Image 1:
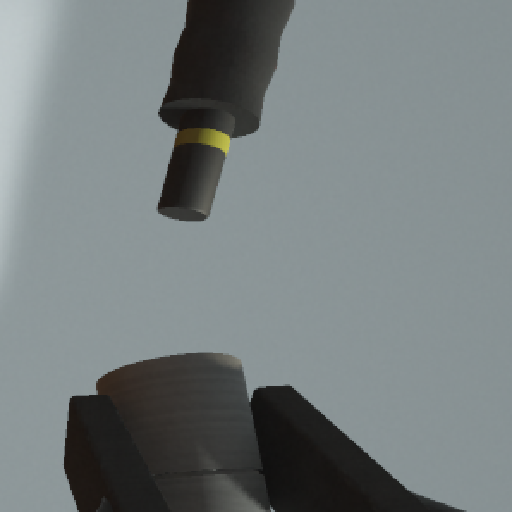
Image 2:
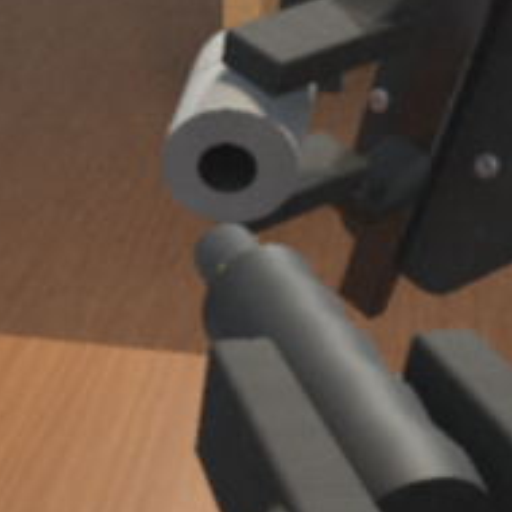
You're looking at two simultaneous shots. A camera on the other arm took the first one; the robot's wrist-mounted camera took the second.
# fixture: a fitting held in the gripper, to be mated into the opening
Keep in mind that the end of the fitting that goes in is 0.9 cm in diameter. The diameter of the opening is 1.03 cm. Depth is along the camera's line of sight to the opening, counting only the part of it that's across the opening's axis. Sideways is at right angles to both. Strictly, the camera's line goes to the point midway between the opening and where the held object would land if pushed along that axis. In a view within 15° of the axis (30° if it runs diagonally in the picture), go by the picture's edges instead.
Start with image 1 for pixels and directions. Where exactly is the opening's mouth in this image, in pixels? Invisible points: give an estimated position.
[165, 376]
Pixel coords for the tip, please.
[182, 214]
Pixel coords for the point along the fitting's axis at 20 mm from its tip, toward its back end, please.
[214, 96]
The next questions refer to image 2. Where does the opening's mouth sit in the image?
[227, 168]
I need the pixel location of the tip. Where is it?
[222, 250]
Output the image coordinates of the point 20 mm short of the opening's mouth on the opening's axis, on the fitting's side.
[205, 241]
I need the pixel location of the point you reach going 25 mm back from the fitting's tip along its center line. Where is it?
[281, 341]
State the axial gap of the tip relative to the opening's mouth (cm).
2.9
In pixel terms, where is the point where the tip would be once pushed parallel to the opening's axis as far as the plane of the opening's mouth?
[252, 141]
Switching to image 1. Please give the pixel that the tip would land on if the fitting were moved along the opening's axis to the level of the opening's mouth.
[210, 368]
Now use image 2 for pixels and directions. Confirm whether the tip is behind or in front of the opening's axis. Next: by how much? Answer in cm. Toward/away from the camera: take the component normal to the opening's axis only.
0.6 cm in front
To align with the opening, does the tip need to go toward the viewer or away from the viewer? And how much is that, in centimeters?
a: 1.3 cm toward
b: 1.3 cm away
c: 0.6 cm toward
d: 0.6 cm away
d
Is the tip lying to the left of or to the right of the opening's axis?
Right
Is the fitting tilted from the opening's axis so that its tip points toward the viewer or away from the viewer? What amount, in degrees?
18° away
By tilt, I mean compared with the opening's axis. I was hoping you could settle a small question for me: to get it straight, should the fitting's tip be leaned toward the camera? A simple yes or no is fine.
Yes
